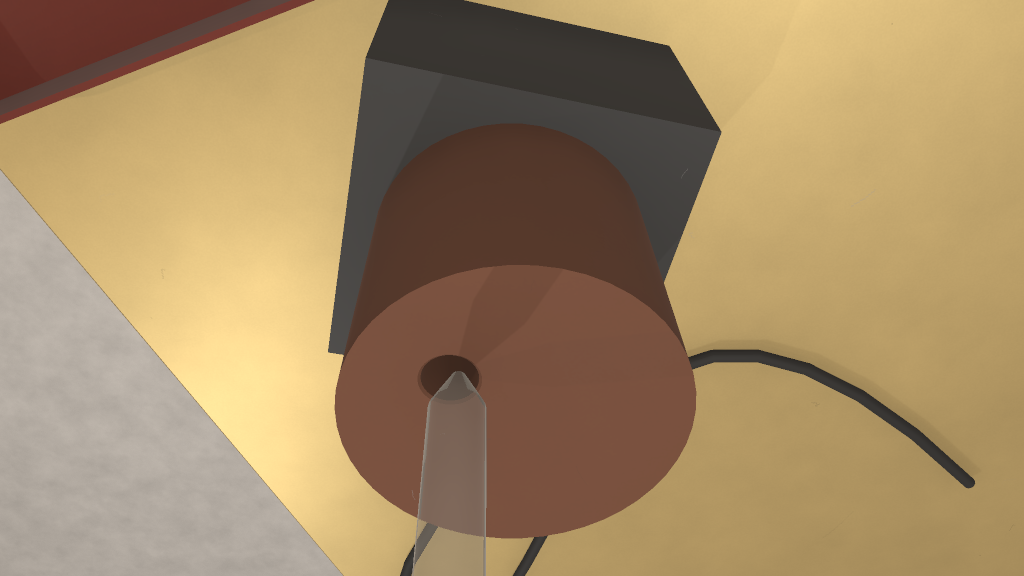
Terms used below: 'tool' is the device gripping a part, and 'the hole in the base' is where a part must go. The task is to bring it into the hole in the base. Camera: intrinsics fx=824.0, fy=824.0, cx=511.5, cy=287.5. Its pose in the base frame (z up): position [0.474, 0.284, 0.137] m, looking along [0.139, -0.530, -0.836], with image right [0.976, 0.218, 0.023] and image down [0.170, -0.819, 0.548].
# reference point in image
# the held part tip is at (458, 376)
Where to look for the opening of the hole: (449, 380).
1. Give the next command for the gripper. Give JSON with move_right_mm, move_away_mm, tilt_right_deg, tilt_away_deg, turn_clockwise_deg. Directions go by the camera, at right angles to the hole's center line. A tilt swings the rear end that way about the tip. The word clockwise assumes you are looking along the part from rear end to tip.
{"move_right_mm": -1.9, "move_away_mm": 2.1, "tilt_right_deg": 0, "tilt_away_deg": 0, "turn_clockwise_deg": 0}
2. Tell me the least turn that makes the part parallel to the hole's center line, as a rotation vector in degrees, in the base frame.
[0, 0, 0]
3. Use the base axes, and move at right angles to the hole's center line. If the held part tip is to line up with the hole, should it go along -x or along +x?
-x
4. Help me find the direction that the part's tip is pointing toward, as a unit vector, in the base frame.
[0.00, 0.00, -1.00]
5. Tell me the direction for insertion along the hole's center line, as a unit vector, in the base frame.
[0.00, 0.00, -1.00]
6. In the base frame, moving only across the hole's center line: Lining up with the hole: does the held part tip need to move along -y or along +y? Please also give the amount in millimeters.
-y, 2.3 mm
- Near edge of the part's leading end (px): (459, 371)
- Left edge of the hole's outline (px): (420, 378)
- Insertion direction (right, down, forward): [-0.02, -0.55, 0.84]
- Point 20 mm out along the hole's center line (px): (445, 444)
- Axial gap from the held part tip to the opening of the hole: 1.1 mm
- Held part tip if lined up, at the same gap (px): (449, 383)
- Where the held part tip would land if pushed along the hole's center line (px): (458, 373)
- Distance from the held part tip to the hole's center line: 2.8 mm
